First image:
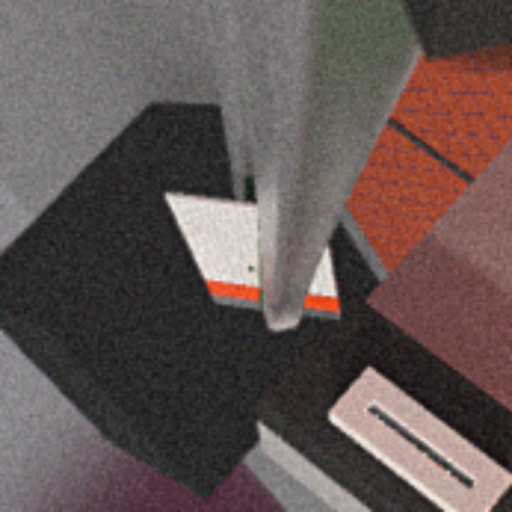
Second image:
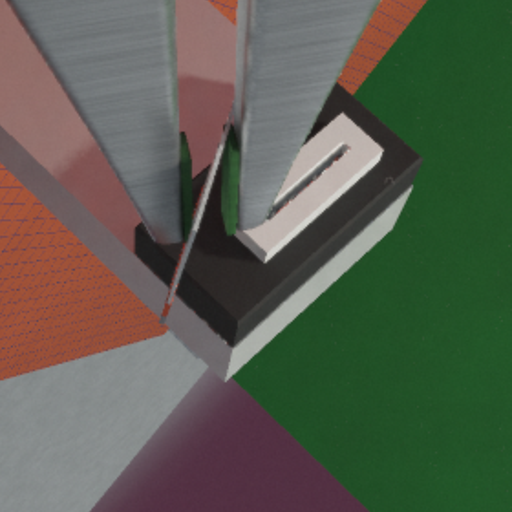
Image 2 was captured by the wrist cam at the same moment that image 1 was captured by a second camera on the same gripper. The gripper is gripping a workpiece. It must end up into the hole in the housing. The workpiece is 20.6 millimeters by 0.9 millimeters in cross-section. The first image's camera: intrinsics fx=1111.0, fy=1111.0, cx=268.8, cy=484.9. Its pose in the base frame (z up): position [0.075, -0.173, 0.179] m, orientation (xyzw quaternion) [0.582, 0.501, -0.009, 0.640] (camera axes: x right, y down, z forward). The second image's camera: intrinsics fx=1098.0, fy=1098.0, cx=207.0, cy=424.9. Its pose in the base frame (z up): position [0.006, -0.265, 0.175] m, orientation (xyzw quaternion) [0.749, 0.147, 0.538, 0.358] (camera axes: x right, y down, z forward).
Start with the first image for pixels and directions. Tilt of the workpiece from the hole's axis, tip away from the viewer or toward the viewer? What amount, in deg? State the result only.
Away, 5°
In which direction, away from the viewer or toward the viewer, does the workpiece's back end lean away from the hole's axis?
Toward
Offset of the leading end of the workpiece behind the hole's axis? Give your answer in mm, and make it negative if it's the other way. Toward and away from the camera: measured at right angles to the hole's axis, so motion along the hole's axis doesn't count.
+19
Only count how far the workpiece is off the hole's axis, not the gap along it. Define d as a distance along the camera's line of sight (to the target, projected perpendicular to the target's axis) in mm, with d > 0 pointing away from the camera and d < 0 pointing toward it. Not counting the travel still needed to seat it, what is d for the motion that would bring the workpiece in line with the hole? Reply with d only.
-19
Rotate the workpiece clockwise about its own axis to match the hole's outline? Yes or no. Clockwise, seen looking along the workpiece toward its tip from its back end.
Yes
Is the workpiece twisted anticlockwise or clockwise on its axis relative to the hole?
Anticlockwise
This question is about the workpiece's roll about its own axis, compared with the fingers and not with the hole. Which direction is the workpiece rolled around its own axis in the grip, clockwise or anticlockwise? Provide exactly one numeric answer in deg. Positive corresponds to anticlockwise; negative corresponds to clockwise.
-28
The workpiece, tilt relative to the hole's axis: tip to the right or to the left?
Right
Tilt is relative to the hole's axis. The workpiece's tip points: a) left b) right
b
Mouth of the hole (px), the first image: (420, 443)
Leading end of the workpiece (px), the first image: (278, 309)
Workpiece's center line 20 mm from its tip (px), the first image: (262, 261)
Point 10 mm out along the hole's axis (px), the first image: (425, 423)
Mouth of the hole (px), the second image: (305, 181)
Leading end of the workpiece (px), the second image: (179, 267)
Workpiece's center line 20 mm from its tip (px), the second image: (196, 218)
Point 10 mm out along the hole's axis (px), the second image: (314, 151)
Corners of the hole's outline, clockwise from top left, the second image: (260, 214), (343, 142), (349, 148), (266, 220)
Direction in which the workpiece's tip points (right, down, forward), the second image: [-0.15, 0.21, 0.97]
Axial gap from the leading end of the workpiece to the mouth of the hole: 8 mm
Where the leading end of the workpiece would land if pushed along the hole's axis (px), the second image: (177, 287)
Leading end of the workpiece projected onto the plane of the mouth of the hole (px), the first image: (280, 329)
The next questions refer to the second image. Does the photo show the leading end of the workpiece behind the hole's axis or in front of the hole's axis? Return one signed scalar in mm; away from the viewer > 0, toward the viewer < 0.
-25
